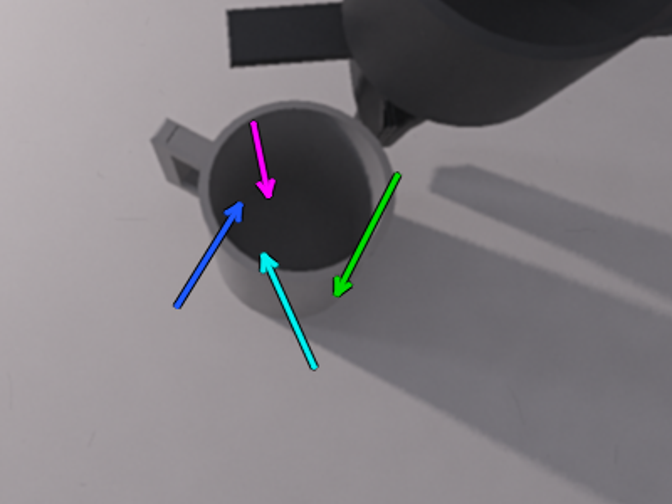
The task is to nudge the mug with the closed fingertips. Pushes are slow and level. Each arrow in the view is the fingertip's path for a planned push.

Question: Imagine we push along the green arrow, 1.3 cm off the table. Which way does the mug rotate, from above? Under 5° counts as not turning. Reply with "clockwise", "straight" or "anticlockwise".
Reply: clockwise
